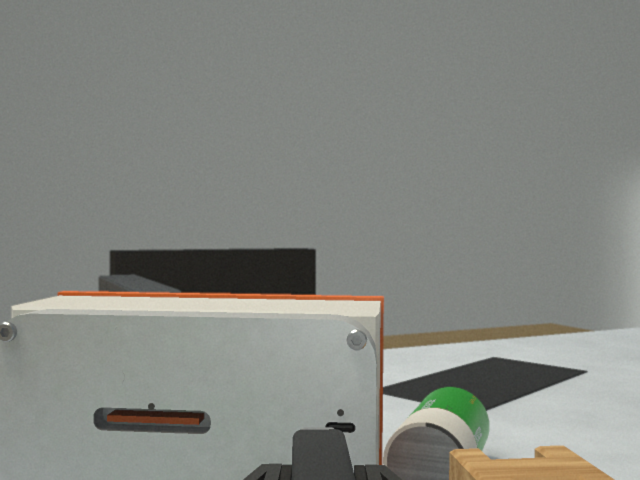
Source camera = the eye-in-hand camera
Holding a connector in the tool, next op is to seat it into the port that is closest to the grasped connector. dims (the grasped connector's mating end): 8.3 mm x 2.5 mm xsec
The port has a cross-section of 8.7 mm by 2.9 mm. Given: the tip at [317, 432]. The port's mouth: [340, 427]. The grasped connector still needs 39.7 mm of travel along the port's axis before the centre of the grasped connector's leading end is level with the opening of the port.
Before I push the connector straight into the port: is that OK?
No. Tilt the connector's tail end 7° left and 3° to the far side, pivoting on its tip. Move the connector 5.1 mm right and 9.3 mm to the far side. Then push it straight in.
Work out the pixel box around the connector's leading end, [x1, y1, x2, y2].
[299, 427, 335, 438]
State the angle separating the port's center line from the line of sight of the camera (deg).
17°
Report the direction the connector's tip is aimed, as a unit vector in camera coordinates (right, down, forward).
[-0.03, -0.01, 1.00]
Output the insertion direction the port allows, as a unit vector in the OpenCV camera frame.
[0.10, -0.02, 0.99]
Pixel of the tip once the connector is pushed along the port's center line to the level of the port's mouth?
[332, 391]
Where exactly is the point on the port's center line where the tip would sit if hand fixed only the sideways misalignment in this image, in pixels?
[328, 478]
